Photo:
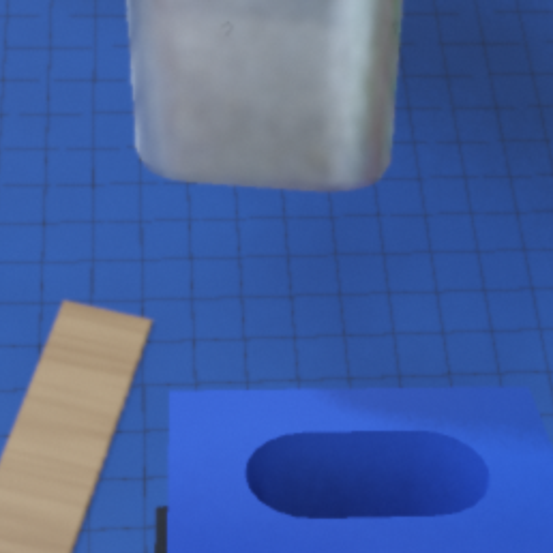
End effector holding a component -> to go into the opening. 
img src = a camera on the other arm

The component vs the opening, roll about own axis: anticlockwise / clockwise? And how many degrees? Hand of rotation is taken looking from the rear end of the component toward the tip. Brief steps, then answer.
Across its tip, its midline runs from (147, 157) to (381, 174)
Matched to the opening, that would run from (144, 166) to (380, 165)
So it's rolled about 13° clockwise
Answer: 13 degrees clockwise
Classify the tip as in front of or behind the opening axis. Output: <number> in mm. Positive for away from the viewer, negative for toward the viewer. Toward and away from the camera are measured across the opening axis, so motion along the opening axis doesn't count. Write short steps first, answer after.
Tip at (263, 165), opening at (368, 472)
Gap along the axis ≈ 18.2 mm
Pushed straight in, it lands at (259, 394)
Its miss has a component of 71.0 px away from the viewer
Scale that way ≈ 8.42 px/mm
Offset = 71.0 / 8.42 = 8.4 mm
Answer: +8.4
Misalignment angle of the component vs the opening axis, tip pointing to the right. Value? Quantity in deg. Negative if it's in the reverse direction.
+1
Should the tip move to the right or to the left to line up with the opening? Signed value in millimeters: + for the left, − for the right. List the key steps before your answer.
Tip at (263, 165), opening at (368, 472)
Gap along the axis ≈ 18.2 mm
Pushed straight in, it lands at (259, 394)
Its miss has a component of 113.4 px to the left
Scale that way ≈ 13.64 px/mm
Offset = 113.4 / 13.64 = 8.3 mm
Answer: -8.3
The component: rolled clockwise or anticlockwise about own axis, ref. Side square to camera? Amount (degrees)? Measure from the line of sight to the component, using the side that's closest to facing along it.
9 degrees clockwise
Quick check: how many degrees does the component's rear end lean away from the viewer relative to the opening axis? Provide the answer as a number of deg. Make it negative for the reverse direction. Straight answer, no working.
+6
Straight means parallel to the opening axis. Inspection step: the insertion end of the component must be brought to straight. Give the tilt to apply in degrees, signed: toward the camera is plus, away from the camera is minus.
-6°
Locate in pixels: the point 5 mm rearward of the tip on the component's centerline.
(263, 85)
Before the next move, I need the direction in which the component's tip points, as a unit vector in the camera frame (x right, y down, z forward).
[-0.03, 0.80, 0.59]
